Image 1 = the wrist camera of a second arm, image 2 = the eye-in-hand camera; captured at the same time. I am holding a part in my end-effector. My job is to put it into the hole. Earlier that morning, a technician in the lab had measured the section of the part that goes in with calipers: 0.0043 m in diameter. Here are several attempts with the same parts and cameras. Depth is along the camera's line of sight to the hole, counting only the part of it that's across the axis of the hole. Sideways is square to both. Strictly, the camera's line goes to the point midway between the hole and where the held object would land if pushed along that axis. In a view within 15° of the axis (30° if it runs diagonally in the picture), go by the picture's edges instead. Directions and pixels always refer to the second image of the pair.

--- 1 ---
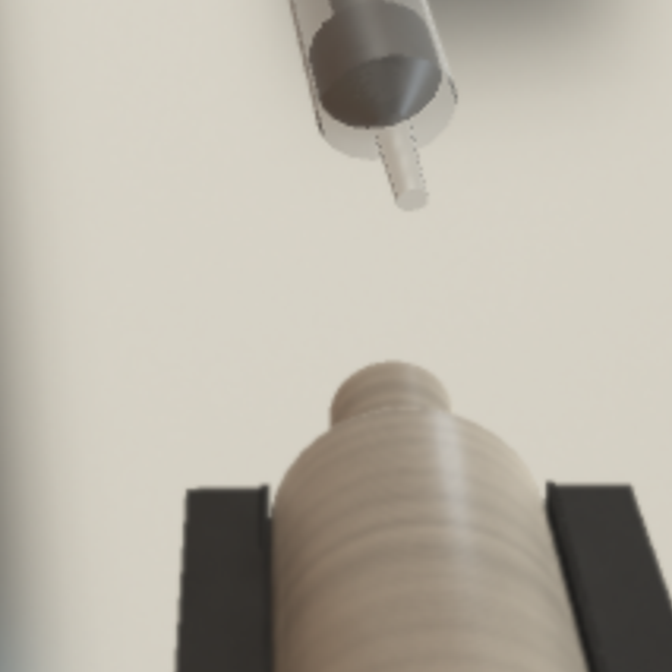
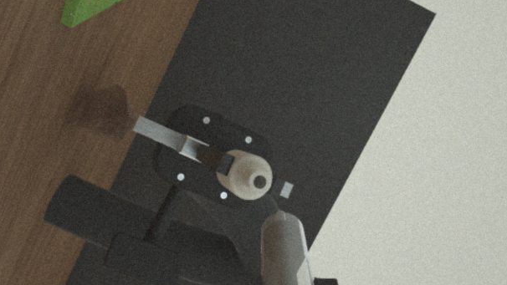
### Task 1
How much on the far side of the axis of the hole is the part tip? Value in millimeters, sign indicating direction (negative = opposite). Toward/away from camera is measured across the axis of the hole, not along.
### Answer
+5.1

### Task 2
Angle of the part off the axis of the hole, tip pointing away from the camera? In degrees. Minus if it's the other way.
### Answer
+5
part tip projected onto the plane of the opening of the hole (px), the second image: (261, 201)

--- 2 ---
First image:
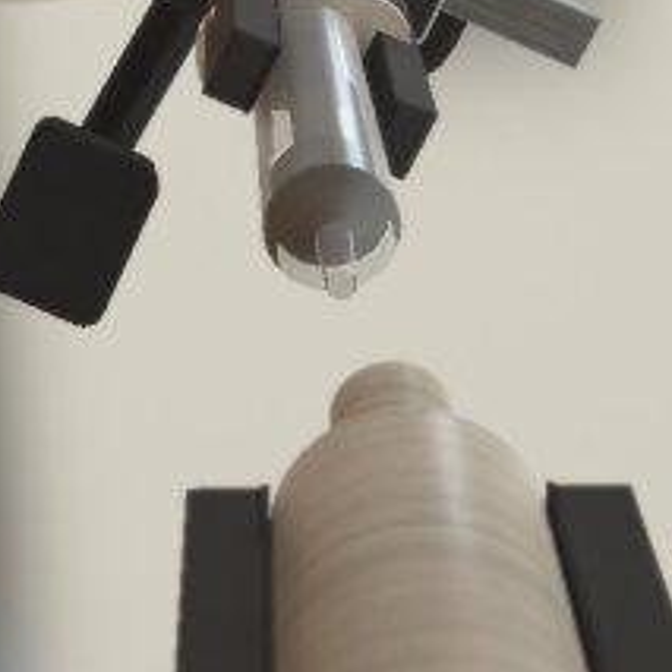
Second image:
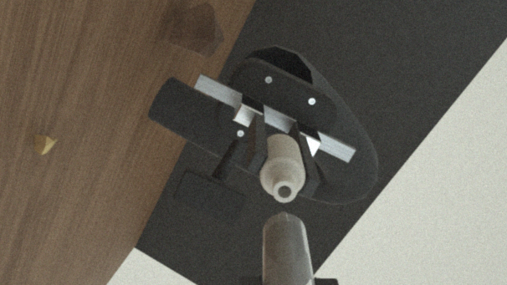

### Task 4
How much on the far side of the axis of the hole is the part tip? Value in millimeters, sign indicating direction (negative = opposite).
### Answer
-3.0

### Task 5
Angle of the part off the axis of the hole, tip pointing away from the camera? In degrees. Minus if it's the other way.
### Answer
+2
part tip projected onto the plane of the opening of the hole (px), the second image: (279, 186)

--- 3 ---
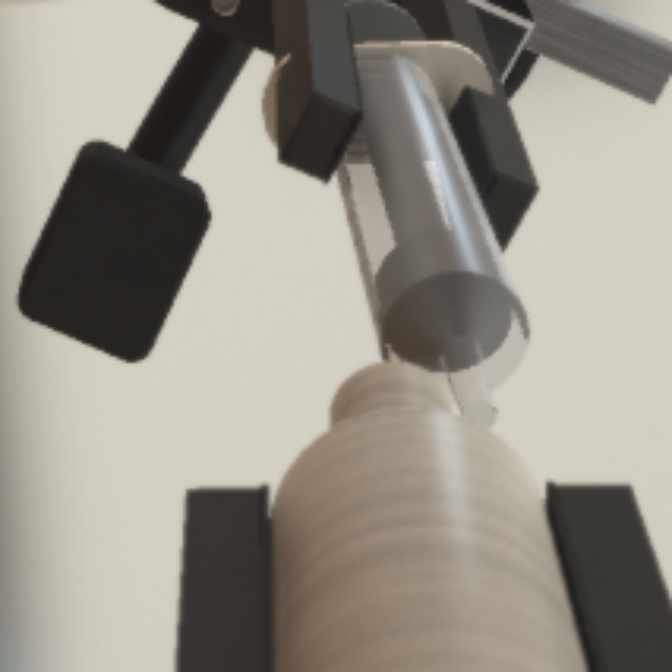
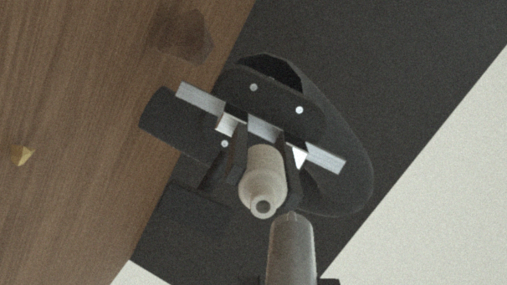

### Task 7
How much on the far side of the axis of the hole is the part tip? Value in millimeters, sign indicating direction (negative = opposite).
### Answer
-0.4
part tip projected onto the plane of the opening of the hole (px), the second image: (290, 203)

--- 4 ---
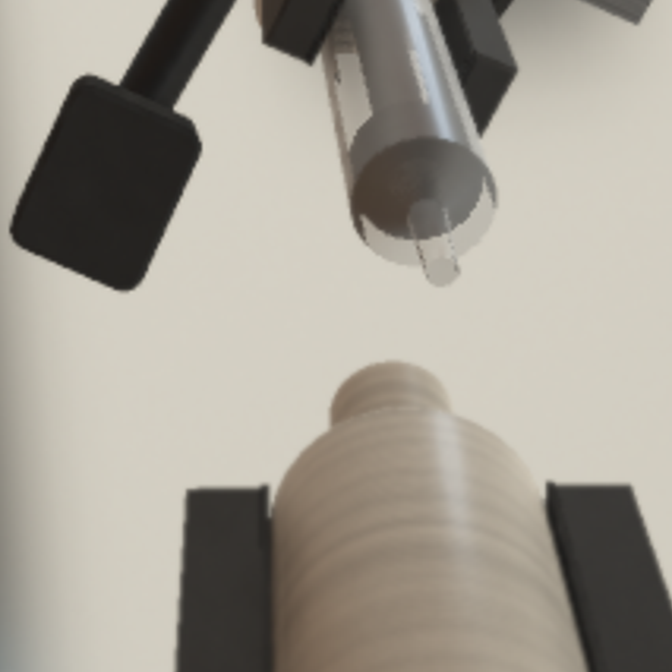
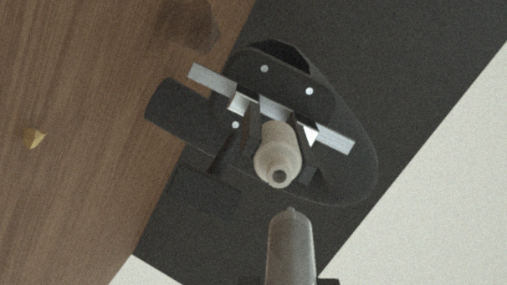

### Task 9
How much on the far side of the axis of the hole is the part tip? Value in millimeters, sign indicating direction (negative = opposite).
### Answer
+7.7

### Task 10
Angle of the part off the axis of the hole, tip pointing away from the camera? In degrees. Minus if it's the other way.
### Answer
-2
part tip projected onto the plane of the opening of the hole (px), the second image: (287, 191)
